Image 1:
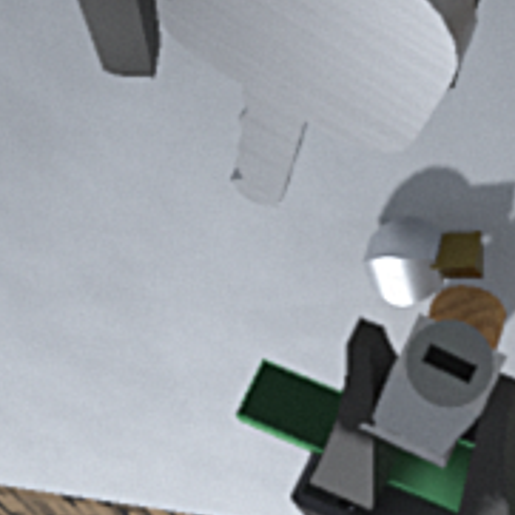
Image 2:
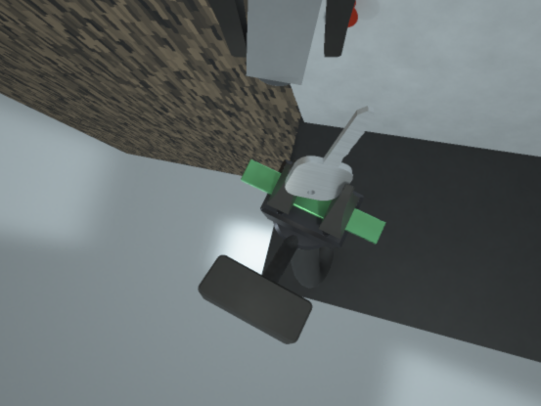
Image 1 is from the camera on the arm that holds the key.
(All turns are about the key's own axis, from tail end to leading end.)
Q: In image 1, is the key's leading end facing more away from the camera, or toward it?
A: away
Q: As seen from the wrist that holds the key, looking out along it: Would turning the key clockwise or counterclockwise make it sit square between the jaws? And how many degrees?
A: 22.9 deg counterclockwise
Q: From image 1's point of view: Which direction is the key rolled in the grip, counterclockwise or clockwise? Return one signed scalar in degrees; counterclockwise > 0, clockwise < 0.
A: -22.9
